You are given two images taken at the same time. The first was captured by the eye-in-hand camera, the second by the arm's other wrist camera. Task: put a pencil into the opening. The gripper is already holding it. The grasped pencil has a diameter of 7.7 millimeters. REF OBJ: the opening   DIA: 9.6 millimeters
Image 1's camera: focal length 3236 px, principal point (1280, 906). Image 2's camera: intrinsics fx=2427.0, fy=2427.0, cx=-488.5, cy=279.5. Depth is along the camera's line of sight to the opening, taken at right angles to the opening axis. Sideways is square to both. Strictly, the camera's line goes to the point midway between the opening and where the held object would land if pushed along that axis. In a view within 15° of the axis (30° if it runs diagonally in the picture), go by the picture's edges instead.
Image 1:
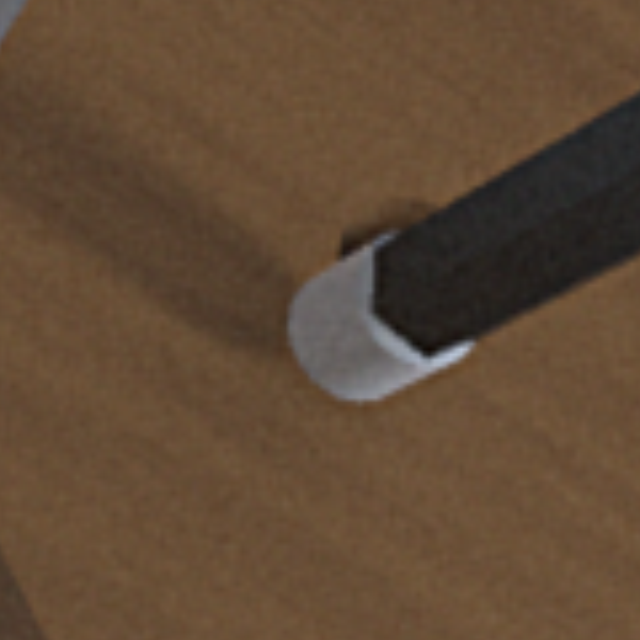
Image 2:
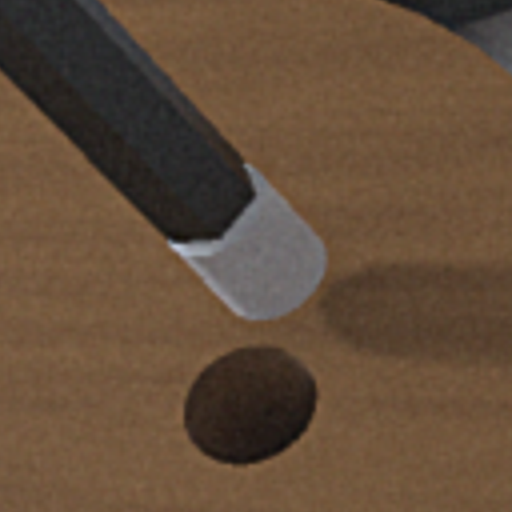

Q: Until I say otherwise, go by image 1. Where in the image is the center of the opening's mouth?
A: (417, 271)
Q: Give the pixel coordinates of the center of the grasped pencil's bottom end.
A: (343, 340)
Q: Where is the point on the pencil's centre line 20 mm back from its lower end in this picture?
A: (512, 247)
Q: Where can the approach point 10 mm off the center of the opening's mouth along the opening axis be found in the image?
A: (474, 201)
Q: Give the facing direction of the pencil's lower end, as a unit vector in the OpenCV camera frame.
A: [-0.67, 0.12, 0.74]
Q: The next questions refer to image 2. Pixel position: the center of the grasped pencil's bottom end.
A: (282, 280)
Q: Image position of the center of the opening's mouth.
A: (249, 404)
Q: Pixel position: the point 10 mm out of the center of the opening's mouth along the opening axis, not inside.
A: (199, 335)
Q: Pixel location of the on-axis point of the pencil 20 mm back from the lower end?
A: (132, 122)
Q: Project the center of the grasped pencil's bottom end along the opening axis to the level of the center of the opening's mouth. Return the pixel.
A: (295, 301)
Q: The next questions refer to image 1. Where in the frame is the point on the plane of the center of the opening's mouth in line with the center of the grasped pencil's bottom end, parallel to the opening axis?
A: (328, 359)
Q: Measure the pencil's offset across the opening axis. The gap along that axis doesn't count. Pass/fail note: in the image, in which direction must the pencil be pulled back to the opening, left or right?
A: Right
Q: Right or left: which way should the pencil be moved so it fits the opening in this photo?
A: right
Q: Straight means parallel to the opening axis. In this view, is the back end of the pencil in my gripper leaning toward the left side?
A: No
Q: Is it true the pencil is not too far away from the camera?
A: Yes
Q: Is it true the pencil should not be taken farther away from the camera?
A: No
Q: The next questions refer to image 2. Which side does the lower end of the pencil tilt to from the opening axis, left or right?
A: right
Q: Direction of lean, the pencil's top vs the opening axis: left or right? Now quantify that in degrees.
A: 7 degrees left
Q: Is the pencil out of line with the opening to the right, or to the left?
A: right
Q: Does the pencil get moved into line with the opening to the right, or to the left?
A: left
